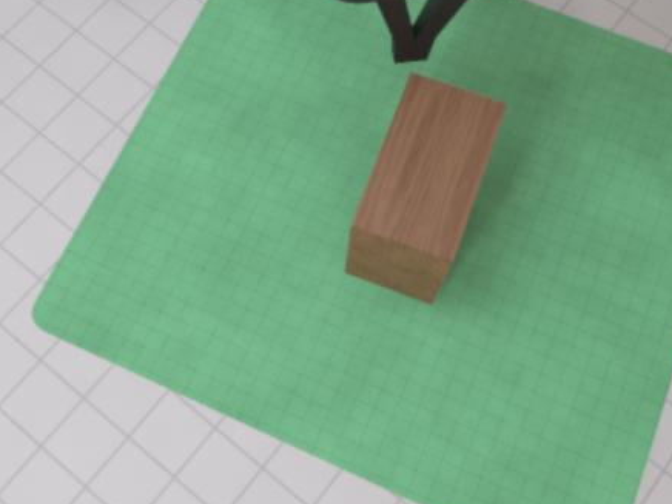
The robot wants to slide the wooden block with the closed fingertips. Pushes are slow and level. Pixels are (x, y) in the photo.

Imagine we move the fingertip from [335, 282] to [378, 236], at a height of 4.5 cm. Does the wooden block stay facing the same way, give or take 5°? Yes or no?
Yes
